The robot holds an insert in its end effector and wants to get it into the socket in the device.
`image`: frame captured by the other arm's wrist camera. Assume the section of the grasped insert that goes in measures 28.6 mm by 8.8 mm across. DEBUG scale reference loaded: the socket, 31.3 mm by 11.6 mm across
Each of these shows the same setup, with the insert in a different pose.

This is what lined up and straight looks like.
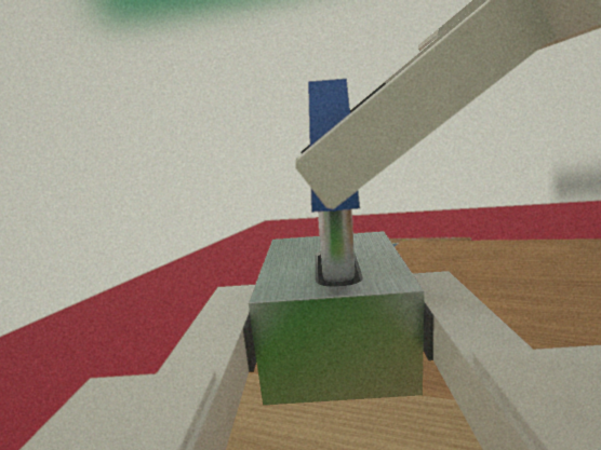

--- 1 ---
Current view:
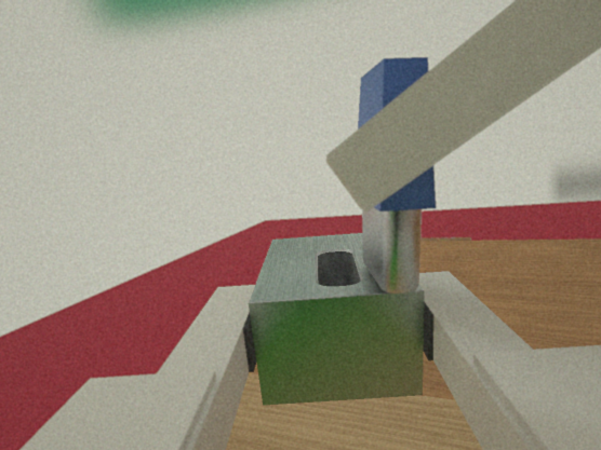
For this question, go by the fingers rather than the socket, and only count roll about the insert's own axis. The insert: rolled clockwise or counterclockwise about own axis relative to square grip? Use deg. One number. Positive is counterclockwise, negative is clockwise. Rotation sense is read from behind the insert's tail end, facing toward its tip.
+20
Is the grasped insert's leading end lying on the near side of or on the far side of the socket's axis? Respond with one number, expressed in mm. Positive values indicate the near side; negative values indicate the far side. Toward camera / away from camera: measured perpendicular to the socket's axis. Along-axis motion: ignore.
+12
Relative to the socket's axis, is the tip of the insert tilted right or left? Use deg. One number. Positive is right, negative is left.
-2
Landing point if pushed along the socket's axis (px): [387, 278]

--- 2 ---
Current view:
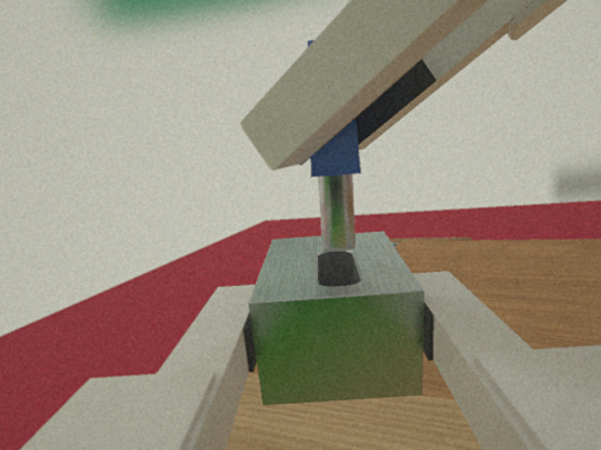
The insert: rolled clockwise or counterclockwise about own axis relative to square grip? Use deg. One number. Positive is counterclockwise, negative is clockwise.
+26
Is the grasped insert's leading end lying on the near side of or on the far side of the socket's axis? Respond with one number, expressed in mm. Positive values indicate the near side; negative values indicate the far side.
0
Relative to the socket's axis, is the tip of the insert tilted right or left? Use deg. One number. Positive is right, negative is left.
0
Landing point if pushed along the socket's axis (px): [338, 264]

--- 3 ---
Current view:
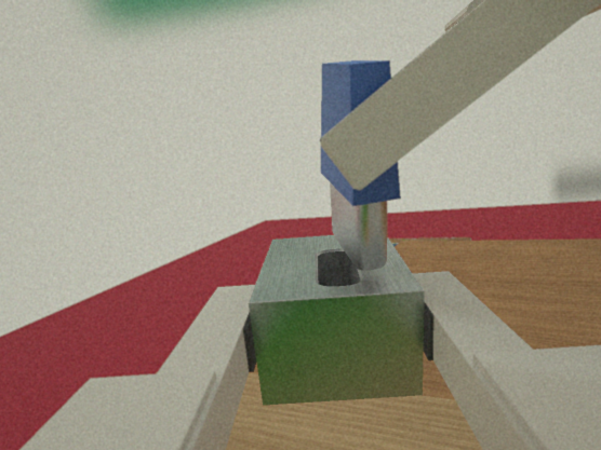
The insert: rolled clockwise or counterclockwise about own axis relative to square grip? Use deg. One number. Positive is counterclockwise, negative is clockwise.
+15
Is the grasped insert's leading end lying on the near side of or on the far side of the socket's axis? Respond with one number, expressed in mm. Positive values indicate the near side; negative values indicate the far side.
-1
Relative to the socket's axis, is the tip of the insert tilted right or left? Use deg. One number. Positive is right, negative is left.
0
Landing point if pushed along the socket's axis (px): [358, 262]

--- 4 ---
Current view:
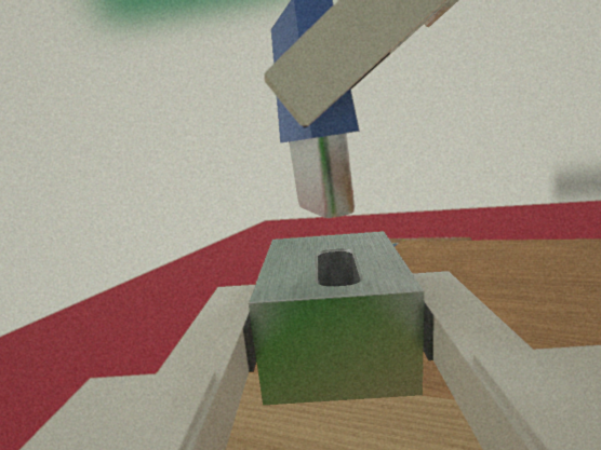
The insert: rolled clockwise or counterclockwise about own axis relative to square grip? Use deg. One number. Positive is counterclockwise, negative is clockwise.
+19
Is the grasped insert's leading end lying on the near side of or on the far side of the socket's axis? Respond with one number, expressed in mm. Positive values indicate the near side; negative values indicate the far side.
0
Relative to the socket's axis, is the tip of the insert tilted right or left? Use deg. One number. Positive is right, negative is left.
+4
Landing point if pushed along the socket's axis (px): [328, 265]
